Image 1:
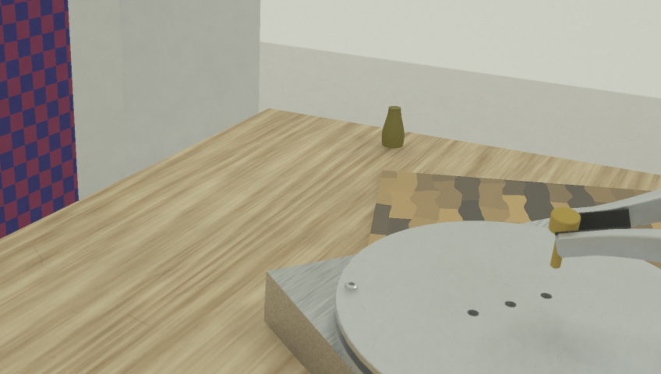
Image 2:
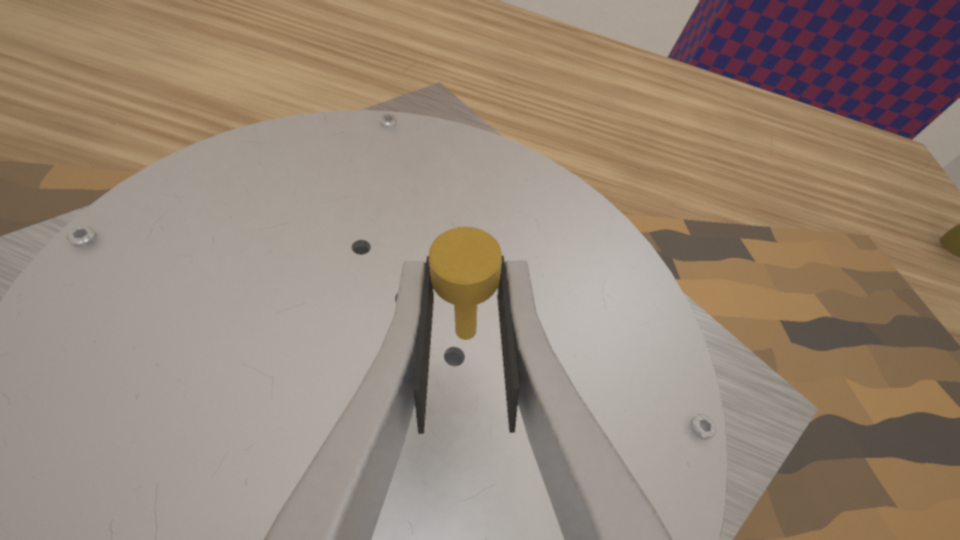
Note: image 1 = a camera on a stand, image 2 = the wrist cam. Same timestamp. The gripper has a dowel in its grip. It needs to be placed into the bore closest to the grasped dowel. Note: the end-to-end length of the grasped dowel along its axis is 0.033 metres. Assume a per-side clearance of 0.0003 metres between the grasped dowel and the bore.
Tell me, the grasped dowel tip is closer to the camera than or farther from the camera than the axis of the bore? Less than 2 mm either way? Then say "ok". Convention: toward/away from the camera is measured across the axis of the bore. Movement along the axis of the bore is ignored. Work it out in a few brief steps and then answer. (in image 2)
Image 2: leading end at (465, 331), bore at (454, 356)
Image 1: leading end at (555, 266), bore at (546, 295)
Let g be the gap along the axis, d the offset away from image 2's camera, and s the offset to the right in image 2
s ≈ 1.0 mm
In image 2 it looks 6.7 mm out along the axis: 0.44 g + 0.9 d - 0.01 s = 6.7
In image 1 it looks 15.7 mm out along the axis: 0.87 g + 0.09 d + 0.48 s = 15.7
Solving: g = 17.6 mm, d = -1.2 mm
Answer: ok
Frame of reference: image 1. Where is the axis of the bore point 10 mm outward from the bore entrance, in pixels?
(549, 279)
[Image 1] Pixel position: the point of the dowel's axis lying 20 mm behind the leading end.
(561, 235)
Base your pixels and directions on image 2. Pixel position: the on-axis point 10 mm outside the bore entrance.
(459, 340)
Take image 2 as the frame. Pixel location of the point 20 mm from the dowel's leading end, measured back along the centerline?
(465, 287)
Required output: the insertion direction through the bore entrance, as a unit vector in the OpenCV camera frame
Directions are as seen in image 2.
[-0.16, 0.58, 0.80]
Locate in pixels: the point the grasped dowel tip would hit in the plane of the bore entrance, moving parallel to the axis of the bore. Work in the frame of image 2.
(456, 361)
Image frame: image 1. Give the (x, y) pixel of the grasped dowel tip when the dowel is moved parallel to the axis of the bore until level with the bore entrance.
(548, 295)
